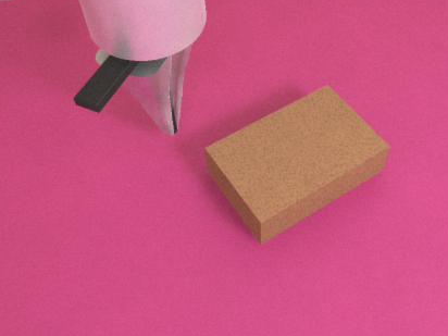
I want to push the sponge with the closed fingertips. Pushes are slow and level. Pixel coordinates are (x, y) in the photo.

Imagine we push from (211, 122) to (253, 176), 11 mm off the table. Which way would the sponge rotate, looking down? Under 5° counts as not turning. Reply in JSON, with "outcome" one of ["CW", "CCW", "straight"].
{"outcome": "CCW"}

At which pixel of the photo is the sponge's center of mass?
(296, 159)

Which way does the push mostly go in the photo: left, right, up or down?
down
